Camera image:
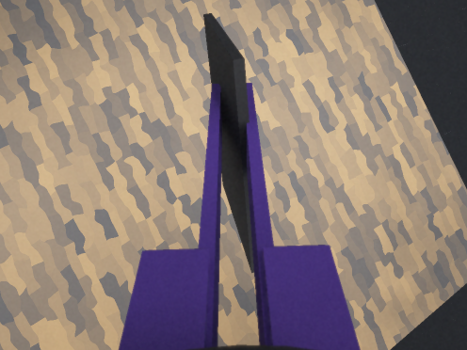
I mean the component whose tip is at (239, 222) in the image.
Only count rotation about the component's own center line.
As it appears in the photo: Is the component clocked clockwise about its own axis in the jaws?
No
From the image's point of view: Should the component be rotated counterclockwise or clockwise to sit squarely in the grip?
Clockwise
